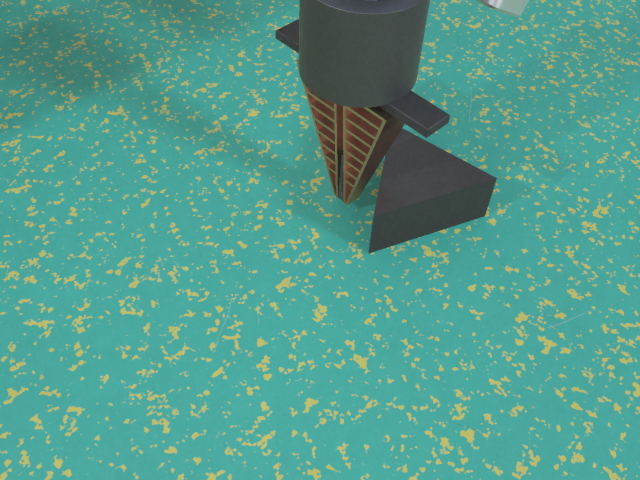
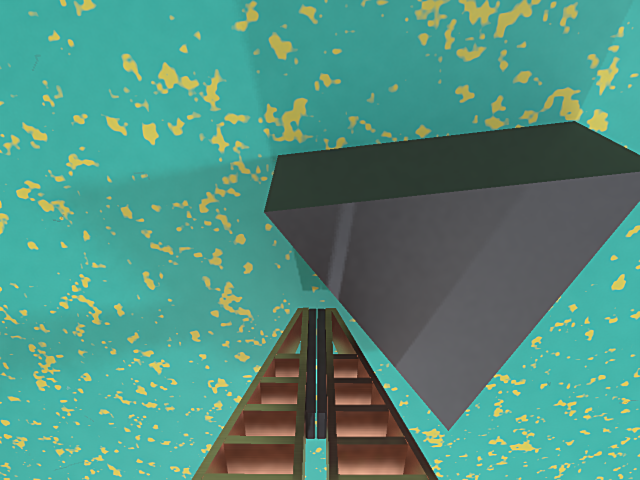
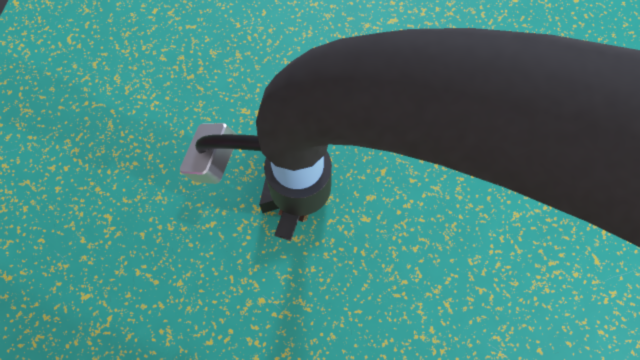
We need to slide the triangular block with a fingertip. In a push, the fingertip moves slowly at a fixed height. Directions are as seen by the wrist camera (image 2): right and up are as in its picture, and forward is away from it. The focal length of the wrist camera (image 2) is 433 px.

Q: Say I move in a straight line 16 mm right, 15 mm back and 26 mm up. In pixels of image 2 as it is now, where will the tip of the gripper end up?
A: (376, 236)

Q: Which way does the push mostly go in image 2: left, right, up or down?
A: up

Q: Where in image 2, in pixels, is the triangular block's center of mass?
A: (437, 251)

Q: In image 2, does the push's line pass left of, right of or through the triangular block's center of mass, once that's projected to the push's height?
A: Left of it

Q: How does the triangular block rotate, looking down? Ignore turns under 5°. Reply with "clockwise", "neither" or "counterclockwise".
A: clockwise
